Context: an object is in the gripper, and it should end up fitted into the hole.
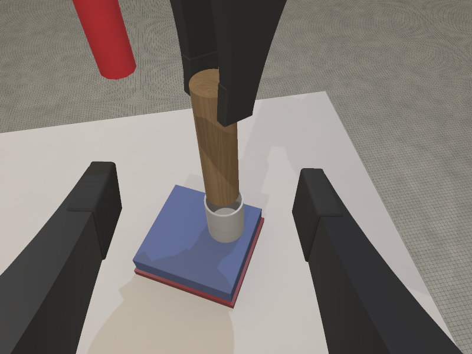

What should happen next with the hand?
Shift the object 1.1 mm toward the camera. Then slide it straight in.
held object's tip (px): (222, 192)
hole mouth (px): (223, 199)
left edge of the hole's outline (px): (205, 201)
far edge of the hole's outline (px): (222, 185)
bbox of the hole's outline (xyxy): [205, 185, 241, 214]
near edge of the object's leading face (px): (223, 206)
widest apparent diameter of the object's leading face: 33 px
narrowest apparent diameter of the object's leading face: 27 px
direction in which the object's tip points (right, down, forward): [0.02, 0.62, 0.78]
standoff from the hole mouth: 7.8 mm
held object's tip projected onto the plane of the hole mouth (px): (222, 198)
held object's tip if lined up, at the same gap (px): (223, 193)
